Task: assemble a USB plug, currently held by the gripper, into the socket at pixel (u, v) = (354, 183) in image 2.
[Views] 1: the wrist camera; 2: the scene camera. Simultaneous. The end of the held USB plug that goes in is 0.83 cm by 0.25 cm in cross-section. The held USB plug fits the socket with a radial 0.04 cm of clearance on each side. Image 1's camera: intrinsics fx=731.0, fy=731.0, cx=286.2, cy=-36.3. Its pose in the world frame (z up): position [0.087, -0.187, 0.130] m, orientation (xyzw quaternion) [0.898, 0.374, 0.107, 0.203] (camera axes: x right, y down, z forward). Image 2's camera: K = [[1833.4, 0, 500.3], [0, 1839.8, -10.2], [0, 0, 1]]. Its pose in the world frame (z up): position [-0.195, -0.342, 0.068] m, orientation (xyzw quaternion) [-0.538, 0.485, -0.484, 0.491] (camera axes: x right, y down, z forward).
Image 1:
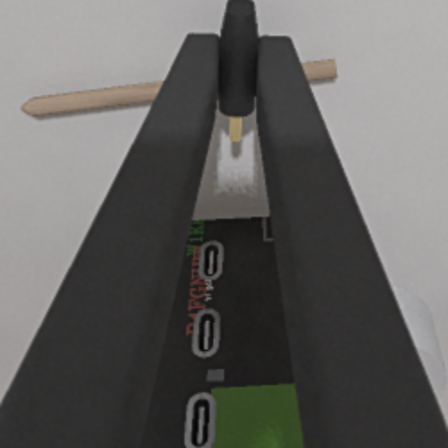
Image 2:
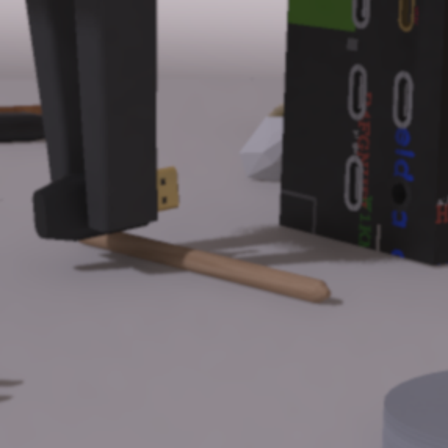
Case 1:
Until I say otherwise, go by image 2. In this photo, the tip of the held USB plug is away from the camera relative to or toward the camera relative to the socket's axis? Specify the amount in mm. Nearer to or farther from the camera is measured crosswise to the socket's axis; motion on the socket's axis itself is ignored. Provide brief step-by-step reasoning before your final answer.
Image 2: leading end at (175, 186), socket at (354, 183)
Image 1: leading end at (235, 131), socket at (210, 260)
Let g be the gap along the axis, d the offset away from image 2's camera, and s the offset downward in image 2
s ≈ -2.7 mm
In image 2 it looks 34.3 mm out along the axis: 0.78 g + 0.63 d = 34.3
In image 1 it looks 7.7 mm across the axis (right is positive): 1.0 d - 0.07 s = 7.7
Solving: g = 37.9 mm, d = 7.5 mm
=> 7.5 mm away
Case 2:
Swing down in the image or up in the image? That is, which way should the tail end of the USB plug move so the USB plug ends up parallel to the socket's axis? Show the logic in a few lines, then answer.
Leading end at (175, 186)
20 mm back along its center line: (80, 206)
If it were straight, that would be at (85, 195)
The difference has a component of 10.8 px down in the image
At about 5.4 px/mm, that's 10.8 / 5.4 = 2.0 mm
Its tail end leans asin(2.0 / 20) = 6° that way, so its leading end points up in the image
=> Up
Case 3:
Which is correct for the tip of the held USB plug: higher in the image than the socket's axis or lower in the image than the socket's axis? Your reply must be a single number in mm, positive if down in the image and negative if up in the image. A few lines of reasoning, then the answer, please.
Leading end at (175, 186), socket at (354, 183)
Gap along the axis ≈ 38.1 mm
Pushed straight in, it lands at (330, 172)
Its miss has a component of 13.0 px up in the image
Scale that way ≈ 4.88 px/mm
Offset = 13.0 / 4.88 = 2.7 mm
=> -2.7
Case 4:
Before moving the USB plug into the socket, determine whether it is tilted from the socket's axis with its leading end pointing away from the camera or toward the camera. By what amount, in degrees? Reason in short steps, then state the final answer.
Leading end at (175, 186)
20 mm back along its center line: (80, 206)
If it were straight, that would be at (85, 195)
The difference has a component of 6.4 px away from the camera
At about 2.82 px/mm, that's 6.4 / 2.82 = 2.3 mm
Its tail end leans asin(2.3 / 20) = 7° that way, so its leading end points toward the camera
=> 7° toward
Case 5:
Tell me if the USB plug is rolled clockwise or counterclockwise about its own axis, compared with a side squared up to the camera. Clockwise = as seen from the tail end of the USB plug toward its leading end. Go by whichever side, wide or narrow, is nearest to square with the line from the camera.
Clockwise
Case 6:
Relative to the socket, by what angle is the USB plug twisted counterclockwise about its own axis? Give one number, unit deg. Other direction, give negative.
0
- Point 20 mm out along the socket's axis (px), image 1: (204, 195)
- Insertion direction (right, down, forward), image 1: [0.03, 0.89, 0.45]
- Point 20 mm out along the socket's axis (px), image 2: (275, 191)
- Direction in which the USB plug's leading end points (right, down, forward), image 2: [0.78, -0.12, 0.61]
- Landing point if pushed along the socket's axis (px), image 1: (245, 262)
